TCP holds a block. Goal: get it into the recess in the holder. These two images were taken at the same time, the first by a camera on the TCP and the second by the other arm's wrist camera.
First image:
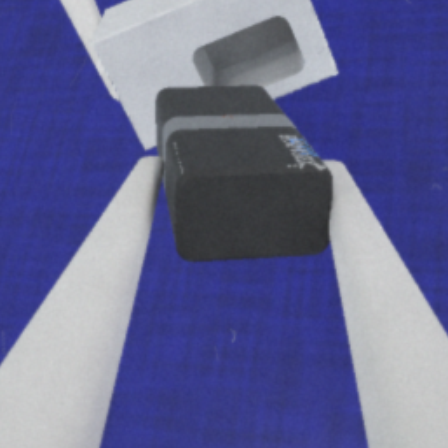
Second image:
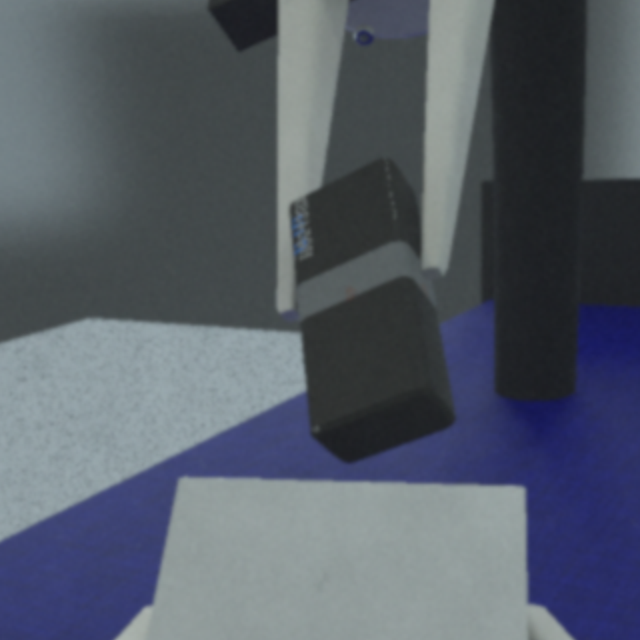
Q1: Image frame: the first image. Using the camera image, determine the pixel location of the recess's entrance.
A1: (248, 60)
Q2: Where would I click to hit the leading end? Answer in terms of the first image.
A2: (211, 119)
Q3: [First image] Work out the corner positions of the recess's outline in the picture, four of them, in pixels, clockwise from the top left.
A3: (188, 51), (284, 11), (308, 69), (214, 107)
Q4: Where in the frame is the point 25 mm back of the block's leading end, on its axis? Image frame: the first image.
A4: (229, 156)
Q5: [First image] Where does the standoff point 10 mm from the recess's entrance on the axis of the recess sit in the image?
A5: (250, 76)
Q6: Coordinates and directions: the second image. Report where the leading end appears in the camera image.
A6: (384, 431)
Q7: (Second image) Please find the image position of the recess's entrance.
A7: (315, 540)
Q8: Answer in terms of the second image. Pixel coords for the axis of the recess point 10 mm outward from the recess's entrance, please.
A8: (321, 486)
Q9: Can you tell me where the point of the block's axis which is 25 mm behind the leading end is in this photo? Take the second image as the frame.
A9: (367, 312)
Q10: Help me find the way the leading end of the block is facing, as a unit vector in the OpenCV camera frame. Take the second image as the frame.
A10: [0.10, 0.88, -0.47]
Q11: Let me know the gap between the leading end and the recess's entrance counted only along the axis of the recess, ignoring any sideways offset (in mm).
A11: 22.0
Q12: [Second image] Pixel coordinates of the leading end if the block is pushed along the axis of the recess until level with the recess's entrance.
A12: (375, 546)
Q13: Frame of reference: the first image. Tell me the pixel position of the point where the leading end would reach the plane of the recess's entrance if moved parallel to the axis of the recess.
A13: (213, 80)
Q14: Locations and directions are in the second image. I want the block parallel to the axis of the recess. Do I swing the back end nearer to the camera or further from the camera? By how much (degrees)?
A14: 2.9 degrees further
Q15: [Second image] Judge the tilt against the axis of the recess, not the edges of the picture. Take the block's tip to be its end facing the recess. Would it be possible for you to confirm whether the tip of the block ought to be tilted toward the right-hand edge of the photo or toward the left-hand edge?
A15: It ought to be tilted toward the left-hand edge.
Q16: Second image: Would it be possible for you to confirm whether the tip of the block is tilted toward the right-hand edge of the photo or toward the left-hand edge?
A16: It is tilted toward the right-hand edge.
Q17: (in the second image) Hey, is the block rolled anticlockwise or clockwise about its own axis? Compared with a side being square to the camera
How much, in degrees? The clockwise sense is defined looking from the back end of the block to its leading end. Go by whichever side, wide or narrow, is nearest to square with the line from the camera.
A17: 22.4 degrees clockwise
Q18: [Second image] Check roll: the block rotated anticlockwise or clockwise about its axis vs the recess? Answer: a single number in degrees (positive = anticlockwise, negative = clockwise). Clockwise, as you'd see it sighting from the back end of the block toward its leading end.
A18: -24.3
